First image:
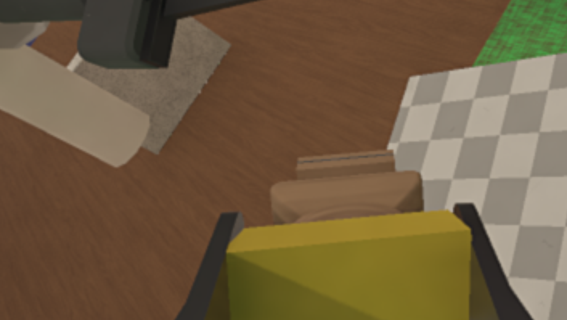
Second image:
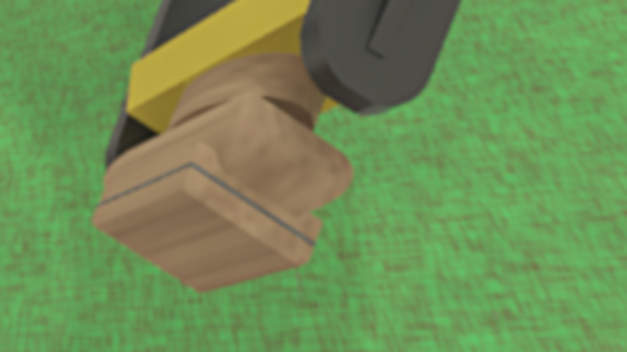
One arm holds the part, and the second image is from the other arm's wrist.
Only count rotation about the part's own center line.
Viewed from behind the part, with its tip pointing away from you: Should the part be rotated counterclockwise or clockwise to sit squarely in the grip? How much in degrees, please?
3 degrees clockwise

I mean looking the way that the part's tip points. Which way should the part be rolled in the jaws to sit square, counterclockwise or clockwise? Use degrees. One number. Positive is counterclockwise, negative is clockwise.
-3

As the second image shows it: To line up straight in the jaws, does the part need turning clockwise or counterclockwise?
counterclockwise

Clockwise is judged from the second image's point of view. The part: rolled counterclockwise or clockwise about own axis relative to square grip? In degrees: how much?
3 degrees clockwise
